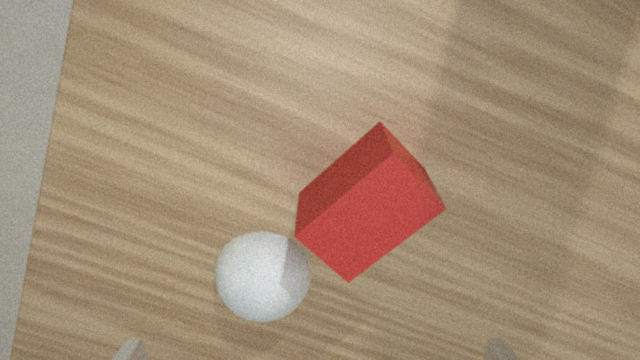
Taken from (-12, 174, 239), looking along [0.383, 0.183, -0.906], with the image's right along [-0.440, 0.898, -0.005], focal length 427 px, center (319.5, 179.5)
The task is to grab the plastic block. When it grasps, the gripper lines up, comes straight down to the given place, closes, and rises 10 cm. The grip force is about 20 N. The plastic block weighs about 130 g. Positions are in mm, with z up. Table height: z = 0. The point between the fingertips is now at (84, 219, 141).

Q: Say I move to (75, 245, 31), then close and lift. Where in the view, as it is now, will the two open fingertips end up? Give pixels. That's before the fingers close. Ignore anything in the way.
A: (272, 200) and (463, 199)

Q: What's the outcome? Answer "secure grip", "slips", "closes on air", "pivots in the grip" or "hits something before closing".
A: secure grip
